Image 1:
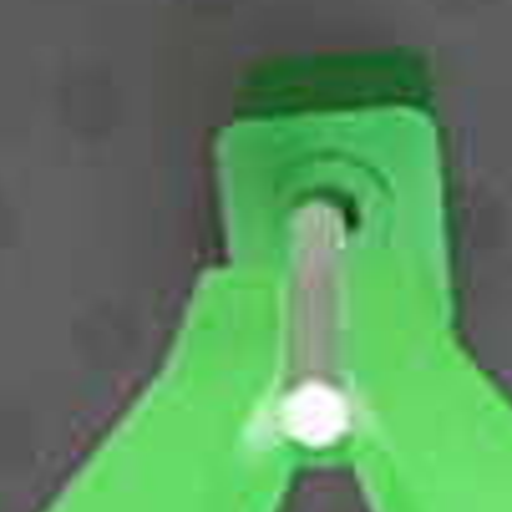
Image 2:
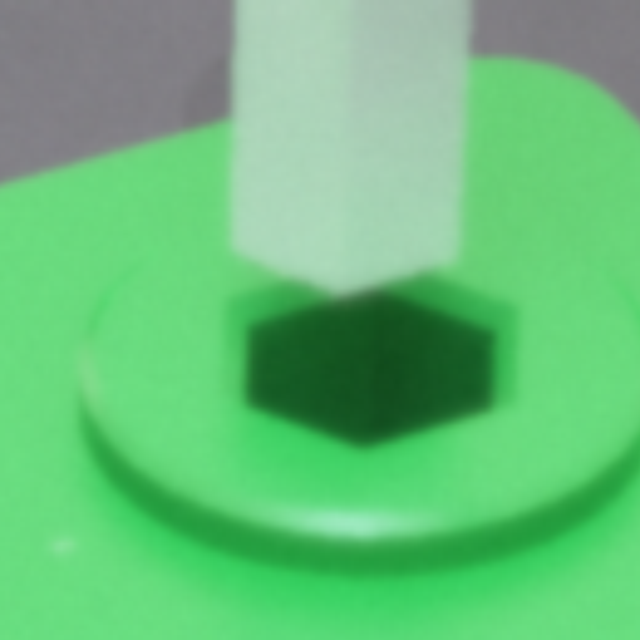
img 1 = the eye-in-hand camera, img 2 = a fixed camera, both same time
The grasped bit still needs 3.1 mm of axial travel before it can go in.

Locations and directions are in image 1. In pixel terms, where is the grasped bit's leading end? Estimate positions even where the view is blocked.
[317, 224]
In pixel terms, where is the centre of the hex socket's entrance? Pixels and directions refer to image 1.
[330, 215]
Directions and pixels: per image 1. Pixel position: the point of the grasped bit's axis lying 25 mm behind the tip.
[316, 301]
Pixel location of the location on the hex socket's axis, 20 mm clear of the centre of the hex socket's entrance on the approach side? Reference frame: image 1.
[324, 273]
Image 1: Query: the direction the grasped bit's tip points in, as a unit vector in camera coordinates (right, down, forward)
[-0.04, -0.24, 0.97]
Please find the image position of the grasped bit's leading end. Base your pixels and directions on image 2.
[346, 228]
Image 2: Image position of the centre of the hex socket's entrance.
[369, 351]
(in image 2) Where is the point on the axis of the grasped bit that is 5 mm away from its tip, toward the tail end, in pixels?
[351, 78]
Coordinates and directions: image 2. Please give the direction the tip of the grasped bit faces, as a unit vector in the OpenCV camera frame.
[0.00, 0.72, 0.69]
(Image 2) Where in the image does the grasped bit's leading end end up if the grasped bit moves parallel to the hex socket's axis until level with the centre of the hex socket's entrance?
[344, 321]
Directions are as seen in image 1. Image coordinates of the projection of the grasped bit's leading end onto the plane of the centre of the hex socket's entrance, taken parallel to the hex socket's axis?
[318, 216]
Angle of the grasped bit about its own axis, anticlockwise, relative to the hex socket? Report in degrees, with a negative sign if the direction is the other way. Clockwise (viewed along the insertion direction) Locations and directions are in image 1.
0.0
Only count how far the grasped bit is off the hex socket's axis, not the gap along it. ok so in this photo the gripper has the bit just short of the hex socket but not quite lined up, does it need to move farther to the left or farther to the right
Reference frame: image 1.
farther to the right
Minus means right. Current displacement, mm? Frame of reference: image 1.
1.5 mm
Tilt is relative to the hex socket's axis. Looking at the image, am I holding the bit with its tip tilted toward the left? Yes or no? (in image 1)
Yes
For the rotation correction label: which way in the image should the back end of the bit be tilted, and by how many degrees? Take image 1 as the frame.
Left, 2.3°
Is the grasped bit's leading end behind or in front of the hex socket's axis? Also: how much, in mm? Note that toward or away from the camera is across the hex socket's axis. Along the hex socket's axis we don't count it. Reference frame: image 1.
0.3 mm behind
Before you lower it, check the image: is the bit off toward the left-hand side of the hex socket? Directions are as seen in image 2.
Yes
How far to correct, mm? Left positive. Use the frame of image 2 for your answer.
-0.7 mm
